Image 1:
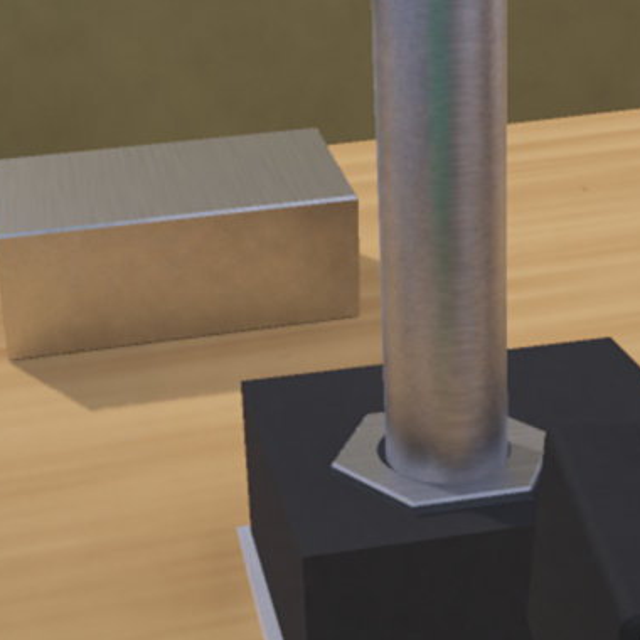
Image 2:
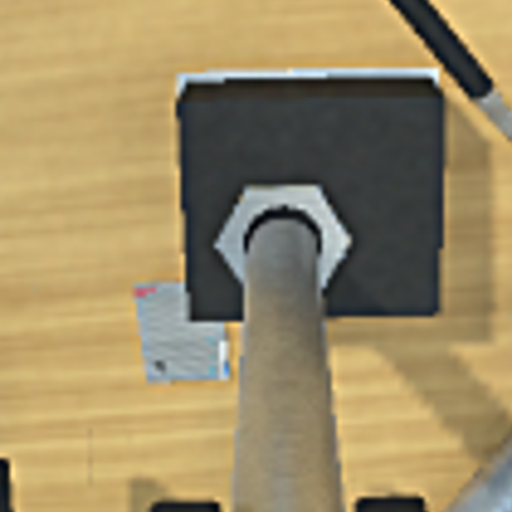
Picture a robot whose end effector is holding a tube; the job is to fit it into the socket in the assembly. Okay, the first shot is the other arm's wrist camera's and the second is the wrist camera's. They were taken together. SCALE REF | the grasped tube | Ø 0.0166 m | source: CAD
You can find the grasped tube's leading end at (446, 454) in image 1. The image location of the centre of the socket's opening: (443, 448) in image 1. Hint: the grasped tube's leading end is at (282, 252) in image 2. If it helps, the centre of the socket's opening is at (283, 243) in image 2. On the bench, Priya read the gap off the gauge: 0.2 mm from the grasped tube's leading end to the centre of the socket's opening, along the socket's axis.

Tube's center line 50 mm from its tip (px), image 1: (440, 98)
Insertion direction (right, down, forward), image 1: [0.04, 0.94, 0.33]
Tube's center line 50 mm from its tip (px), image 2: (284, 339)
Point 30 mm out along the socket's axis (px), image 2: (284, 290)
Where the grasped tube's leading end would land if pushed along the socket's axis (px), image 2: (282, 251)
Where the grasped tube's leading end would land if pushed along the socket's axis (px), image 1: (446, 455)

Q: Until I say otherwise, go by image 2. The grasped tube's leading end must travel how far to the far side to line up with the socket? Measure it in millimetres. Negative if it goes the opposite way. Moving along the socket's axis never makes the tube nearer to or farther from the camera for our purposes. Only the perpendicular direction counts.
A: -2.1

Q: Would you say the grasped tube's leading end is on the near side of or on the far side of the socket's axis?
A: Far side

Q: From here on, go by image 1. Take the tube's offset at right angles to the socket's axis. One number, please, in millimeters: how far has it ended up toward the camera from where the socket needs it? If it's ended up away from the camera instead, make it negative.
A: +2.1 mm

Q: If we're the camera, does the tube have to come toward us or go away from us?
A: away from us
